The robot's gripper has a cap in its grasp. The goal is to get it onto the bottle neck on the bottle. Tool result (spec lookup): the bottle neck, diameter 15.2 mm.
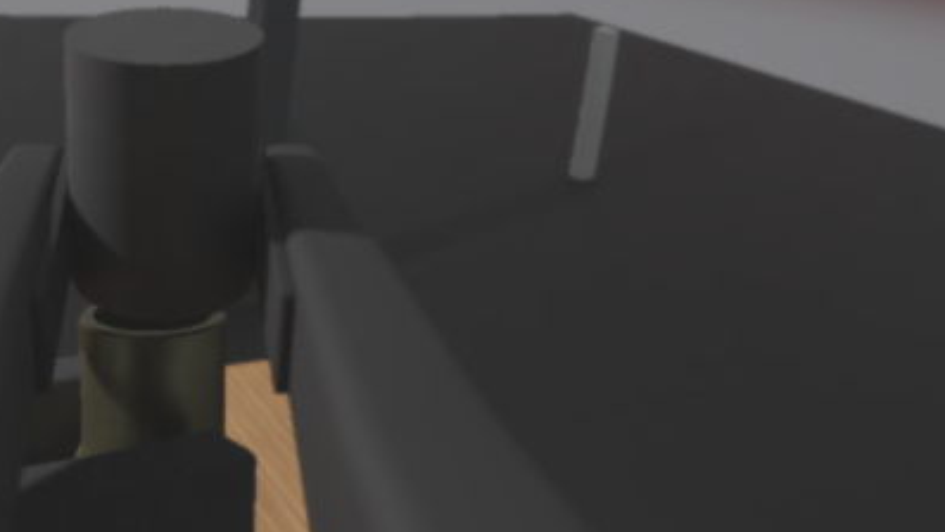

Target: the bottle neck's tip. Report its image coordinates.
(152, 314)

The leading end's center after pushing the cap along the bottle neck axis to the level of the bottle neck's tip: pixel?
(163, 312)

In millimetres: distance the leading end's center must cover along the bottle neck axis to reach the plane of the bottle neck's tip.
4 mm

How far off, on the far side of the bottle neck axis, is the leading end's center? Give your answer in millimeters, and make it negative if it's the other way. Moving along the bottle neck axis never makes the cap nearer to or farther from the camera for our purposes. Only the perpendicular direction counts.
1

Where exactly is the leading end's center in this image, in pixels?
(162, 275)

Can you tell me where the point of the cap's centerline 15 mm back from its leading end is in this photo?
(163, 143)

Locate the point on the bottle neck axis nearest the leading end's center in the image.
(151, 276)

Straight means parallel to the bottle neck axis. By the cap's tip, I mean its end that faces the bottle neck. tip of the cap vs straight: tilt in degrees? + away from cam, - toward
+16°

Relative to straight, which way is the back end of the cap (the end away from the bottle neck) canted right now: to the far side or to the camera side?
Camera side

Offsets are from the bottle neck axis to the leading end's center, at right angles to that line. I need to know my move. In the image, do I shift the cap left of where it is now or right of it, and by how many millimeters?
Left of it, 1 mm

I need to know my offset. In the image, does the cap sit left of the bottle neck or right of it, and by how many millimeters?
Right of it, 1 mm
